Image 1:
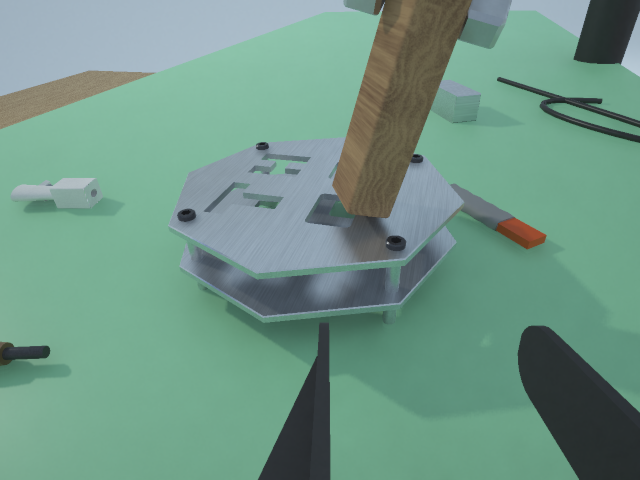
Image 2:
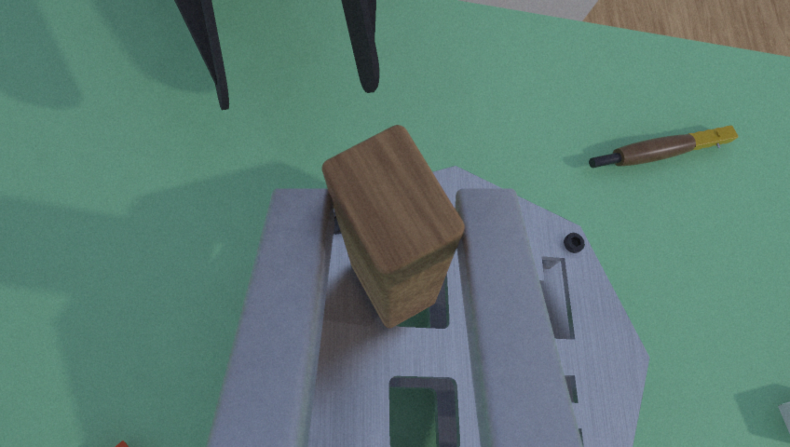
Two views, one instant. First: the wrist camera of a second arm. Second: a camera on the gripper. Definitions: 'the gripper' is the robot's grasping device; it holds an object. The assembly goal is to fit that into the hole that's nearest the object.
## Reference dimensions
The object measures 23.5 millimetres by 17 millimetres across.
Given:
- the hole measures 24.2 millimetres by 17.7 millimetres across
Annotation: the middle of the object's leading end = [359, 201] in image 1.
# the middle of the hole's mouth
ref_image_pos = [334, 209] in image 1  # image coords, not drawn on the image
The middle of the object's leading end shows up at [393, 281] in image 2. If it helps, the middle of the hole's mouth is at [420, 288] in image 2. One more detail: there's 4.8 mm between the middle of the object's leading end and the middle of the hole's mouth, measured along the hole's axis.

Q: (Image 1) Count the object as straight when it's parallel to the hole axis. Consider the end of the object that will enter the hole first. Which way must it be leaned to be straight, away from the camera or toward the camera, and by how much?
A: Away from the camera, 4°
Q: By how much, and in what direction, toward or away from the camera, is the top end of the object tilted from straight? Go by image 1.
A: 4° away from the camera
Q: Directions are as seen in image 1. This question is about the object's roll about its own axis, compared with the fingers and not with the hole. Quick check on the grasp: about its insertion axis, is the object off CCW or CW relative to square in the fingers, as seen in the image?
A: CCW
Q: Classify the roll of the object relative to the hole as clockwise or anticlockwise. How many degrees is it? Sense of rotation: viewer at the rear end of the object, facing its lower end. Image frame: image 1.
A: 29° anticlockwise
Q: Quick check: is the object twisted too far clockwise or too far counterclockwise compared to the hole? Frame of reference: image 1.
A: counterclockwise
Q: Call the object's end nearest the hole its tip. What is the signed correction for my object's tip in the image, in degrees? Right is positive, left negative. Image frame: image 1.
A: 16°
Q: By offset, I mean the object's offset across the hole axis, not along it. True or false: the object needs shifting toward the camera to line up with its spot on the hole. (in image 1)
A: False
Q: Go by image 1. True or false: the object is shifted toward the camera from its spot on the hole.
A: True
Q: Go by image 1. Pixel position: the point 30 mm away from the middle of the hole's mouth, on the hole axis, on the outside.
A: [333, 134]
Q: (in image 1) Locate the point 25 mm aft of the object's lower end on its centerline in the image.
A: [380, 138]
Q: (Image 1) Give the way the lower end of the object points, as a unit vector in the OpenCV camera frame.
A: [-0.25, 0.83, 0.50]
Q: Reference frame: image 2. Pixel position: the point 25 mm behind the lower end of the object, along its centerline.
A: [392, 263]
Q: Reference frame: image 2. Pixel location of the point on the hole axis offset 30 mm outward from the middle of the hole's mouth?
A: [452, 254]
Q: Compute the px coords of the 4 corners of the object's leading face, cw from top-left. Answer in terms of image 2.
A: [351, 261], [397, 236], [435, 301], [387, 328]
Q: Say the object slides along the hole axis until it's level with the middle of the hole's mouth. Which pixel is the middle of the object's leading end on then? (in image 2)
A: [389, 286]
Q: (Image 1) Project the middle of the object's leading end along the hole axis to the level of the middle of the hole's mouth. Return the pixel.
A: [358, 212]
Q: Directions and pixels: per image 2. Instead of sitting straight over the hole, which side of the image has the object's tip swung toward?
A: Right
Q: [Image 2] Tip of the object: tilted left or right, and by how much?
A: Right by 14°
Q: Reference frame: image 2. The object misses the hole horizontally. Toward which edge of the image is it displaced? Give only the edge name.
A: left
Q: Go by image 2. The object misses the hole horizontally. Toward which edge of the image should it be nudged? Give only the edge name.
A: right
